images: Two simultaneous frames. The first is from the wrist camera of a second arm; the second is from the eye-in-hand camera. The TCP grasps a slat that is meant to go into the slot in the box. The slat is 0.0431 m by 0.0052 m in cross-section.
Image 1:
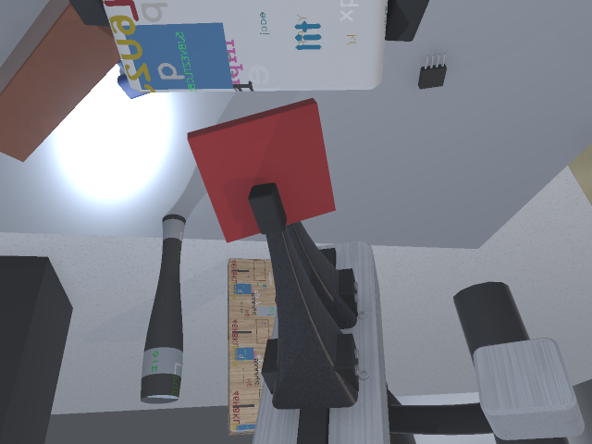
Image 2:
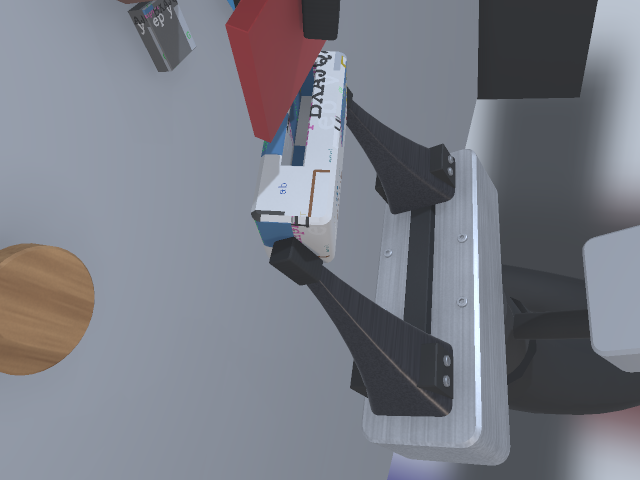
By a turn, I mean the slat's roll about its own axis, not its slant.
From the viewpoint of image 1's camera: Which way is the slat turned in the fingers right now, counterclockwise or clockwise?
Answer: counterclockwise
